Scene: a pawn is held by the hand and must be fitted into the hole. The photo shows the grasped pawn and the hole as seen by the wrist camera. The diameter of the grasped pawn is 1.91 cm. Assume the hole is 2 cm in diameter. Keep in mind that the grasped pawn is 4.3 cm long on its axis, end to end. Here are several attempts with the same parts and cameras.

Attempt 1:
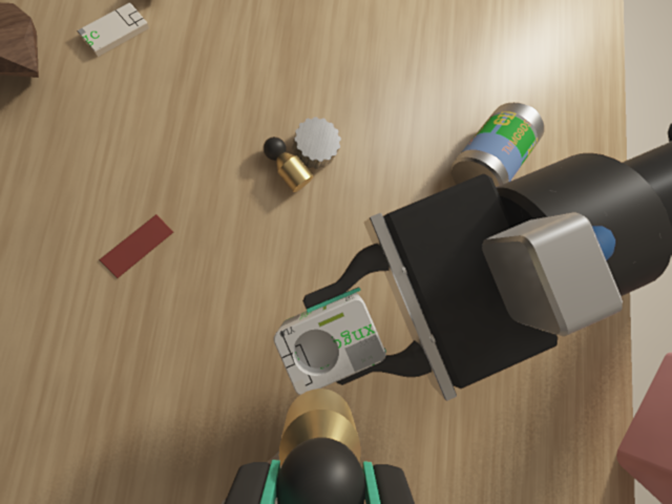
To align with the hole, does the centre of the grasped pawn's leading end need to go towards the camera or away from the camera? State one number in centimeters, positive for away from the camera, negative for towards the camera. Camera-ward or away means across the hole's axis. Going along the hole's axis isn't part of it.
-0.54

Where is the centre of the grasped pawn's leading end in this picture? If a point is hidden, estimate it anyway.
(319,422)

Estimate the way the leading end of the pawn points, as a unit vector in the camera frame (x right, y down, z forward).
[-0.06, 0.11, 0.99]

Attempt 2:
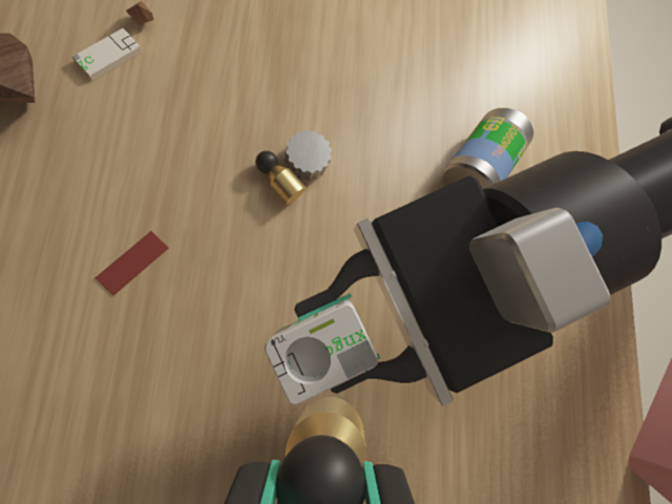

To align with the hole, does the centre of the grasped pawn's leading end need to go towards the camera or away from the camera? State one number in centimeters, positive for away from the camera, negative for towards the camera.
-0.59

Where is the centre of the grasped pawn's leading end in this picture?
(329,432)

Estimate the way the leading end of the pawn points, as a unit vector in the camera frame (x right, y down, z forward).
[0.03, 0.19, 0.98]

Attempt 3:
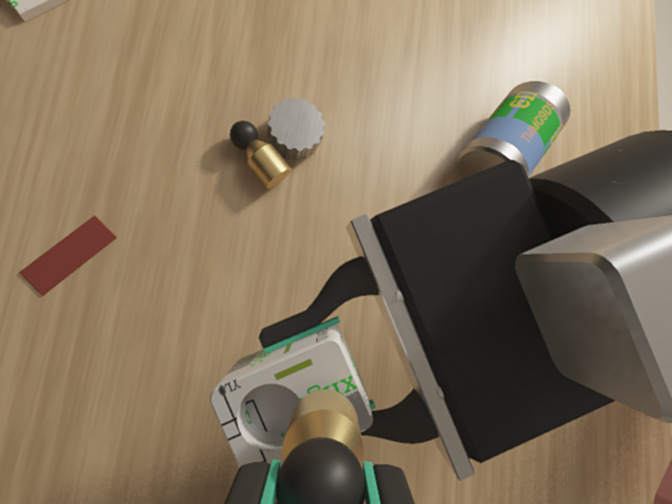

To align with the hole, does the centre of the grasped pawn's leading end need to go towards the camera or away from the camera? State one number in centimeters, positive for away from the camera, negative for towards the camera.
0.29

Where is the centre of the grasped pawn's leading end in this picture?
(324,423)

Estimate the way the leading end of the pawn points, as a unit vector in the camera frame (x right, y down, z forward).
[-0.01, 0.11, 0.99]

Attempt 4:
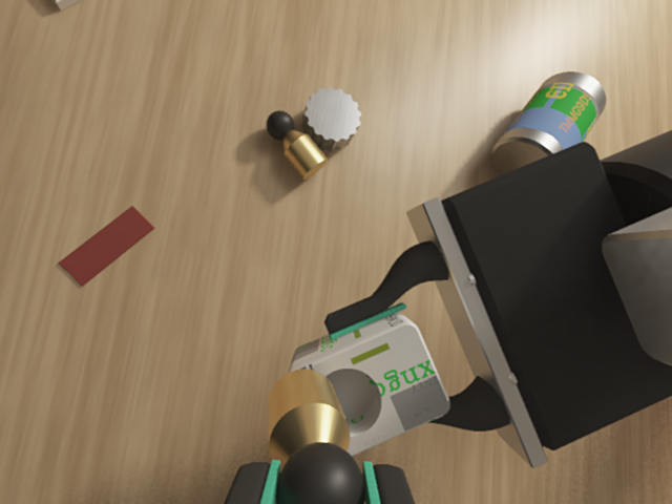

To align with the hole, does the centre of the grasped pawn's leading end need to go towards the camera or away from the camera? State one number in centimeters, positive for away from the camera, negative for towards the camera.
0.13

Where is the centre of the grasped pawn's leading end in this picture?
(301,400)

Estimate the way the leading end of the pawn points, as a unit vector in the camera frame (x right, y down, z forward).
[-0.20, -0.12, 0.97]
